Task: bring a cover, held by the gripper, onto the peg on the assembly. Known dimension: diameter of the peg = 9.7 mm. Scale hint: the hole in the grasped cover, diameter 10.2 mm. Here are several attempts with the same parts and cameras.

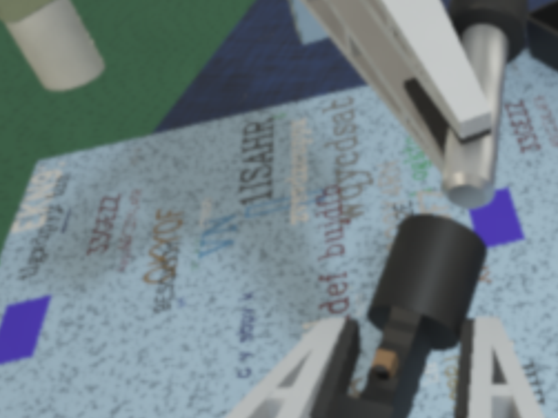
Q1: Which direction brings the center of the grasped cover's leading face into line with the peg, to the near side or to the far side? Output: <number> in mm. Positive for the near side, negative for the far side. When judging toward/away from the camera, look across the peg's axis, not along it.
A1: +2

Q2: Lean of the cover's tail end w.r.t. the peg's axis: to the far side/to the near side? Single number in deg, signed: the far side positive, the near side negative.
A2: +8

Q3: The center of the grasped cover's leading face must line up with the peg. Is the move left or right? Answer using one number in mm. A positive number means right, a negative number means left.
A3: +3

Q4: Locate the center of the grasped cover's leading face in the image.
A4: (444, 238)

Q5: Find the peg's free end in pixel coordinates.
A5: (466, 196)

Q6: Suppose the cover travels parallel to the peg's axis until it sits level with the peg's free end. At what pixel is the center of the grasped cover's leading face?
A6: (448, 201)

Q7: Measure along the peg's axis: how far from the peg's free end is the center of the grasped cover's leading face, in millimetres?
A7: 8 mm

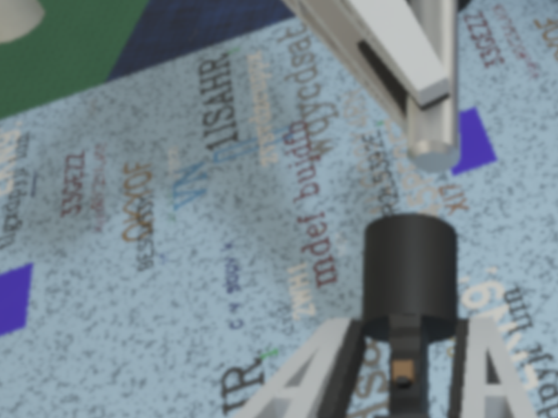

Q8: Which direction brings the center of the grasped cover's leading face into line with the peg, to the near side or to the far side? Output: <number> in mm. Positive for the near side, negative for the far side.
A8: 0

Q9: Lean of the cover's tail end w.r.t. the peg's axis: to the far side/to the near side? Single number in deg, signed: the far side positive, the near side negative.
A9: +4

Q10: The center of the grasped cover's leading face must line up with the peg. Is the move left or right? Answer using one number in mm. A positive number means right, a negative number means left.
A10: +4

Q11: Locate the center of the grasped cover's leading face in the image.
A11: (410, 233)

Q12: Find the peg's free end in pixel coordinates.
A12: (433, 162)

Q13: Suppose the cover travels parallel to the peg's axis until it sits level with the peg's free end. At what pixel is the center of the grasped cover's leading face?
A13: (412, 160)

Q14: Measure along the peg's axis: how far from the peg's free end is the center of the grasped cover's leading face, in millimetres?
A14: 15 mm

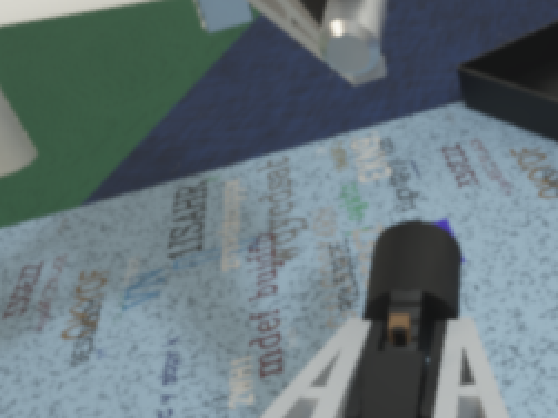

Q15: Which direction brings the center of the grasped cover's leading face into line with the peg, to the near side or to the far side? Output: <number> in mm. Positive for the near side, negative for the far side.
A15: +31

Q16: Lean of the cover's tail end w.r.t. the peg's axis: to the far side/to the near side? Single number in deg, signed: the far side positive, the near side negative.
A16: -5

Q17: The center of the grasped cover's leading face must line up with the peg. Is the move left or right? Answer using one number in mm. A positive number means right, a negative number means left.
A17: -15

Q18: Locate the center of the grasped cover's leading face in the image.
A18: (417, 254)

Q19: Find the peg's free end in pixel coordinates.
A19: (348, 53)

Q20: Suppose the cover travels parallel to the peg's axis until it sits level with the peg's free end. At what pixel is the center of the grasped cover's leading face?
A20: (421, 208)

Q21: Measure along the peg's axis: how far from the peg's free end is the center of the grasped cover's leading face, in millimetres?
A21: 12 mm

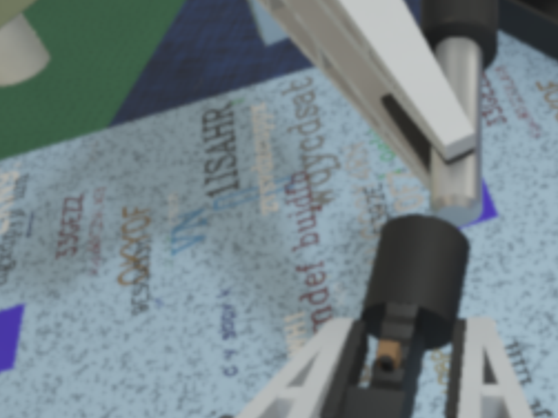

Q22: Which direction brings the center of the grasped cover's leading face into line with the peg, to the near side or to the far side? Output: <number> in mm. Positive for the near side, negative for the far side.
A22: -1

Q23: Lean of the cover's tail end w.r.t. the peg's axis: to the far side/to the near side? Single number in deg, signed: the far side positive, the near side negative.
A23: -2

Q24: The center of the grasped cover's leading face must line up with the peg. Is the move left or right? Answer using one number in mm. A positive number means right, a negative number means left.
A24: +5

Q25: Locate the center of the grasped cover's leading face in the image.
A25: (426, 241)

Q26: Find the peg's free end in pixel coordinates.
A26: (455, 216)

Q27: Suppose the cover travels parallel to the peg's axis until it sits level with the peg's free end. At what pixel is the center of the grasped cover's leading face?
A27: (427, 211)

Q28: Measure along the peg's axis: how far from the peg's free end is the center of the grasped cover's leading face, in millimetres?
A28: 6 mm

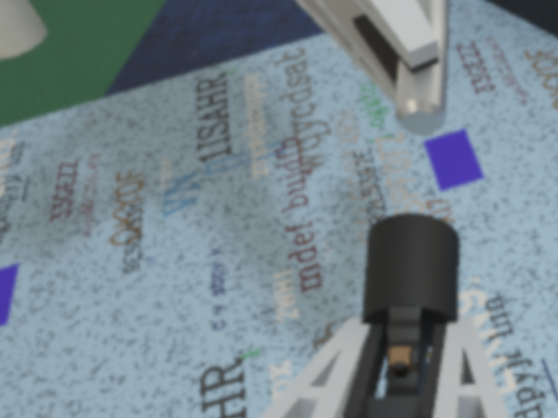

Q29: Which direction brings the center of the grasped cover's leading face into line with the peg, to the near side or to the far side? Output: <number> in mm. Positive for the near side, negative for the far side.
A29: 0

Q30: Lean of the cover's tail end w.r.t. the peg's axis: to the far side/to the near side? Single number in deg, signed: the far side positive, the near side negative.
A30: 0

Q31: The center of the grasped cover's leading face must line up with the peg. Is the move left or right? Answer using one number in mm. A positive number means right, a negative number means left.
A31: 0

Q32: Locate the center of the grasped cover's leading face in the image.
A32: (414, 238)

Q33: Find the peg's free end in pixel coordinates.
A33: (420, 123)

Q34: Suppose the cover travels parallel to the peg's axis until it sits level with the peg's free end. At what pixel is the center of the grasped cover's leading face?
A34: (419, 124)

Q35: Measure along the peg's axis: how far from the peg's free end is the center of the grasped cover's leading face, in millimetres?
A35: 26 mm

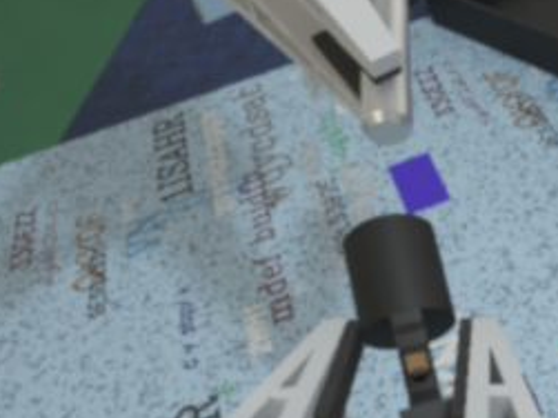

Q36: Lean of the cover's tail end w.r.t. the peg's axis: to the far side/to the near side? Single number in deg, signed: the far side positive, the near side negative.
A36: +5

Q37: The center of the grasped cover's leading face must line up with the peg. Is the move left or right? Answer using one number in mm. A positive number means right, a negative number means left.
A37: 0

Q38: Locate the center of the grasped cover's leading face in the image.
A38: (388, 237)

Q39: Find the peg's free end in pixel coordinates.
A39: (387, 133)

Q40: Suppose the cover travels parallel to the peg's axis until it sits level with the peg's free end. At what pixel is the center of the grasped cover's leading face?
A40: (386, 133)

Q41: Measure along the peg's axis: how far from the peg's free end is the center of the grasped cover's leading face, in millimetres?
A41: 24 mm

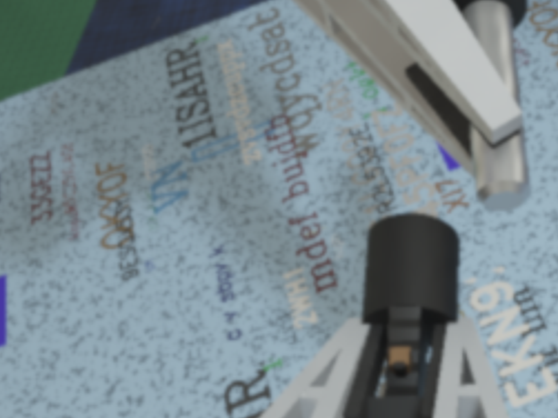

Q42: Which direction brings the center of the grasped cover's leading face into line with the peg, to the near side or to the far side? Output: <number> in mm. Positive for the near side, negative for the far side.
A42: +5

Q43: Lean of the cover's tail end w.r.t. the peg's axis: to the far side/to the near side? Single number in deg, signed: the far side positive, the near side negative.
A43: -6

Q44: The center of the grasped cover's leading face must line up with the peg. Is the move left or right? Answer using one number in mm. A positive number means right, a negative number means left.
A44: +16

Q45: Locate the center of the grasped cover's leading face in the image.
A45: (414, 238)

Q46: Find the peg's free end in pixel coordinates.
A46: (504, 201)

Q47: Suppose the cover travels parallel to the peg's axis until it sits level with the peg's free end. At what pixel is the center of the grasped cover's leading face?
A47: (413, 222)

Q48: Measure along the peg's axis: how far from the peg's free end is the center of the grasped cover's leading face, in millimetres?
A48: 3 mm

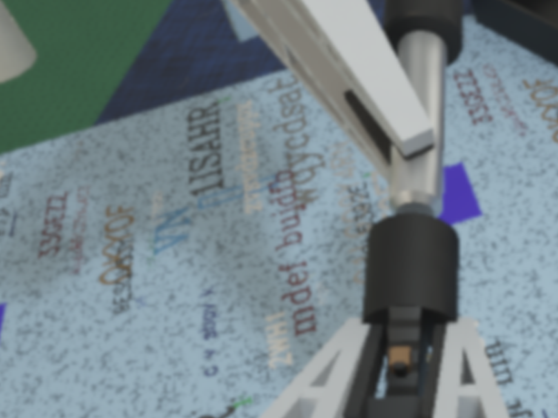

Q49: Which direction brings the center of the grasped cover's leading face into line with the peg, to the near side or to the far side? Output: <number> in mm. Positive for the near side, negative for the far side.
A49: 0

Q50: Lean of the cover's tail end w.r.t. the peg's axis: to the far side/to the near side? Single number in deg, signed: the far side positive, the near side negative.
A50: 0

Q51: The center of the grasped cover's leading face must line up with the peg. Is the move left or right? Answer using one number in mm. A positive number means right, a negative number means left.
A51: 0

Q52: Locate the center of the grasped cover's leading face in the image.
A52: (414, 238)

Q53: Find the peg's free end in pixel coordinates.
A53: (415, 213)

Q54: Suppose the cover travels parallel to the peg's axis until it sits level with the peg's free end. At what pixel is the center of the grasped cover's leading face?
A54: (415, 213)

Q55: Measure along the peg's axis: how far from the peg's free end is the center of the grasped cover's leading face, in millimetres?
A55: 5 mm
